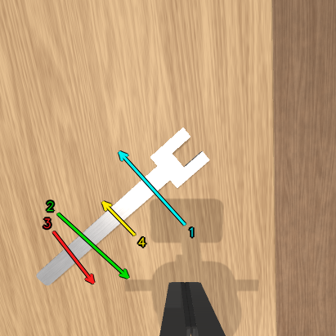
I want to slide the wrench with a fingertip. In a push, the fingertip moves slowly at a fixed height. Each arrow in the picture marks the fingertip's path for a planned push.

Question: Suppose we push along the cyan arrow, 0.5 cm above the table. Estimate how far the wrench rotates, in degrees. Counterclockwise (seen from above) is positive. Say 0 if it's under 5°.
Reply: 28
